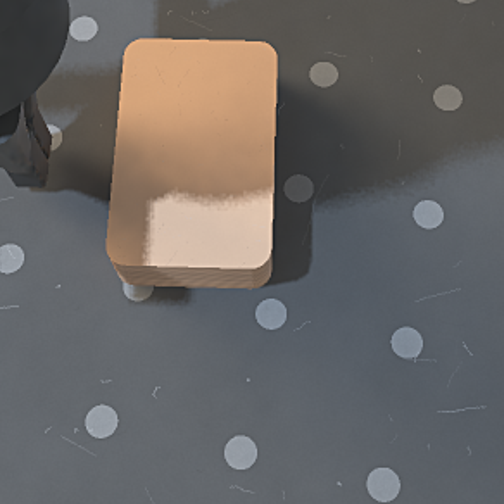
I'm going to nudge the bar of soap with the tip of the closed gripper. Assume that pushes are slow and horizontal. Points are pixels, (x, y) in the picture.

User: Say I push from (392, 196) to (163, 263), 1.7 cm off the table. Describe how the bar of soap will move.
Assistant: It slides, and turns clockwise by about 40° (seen from above).
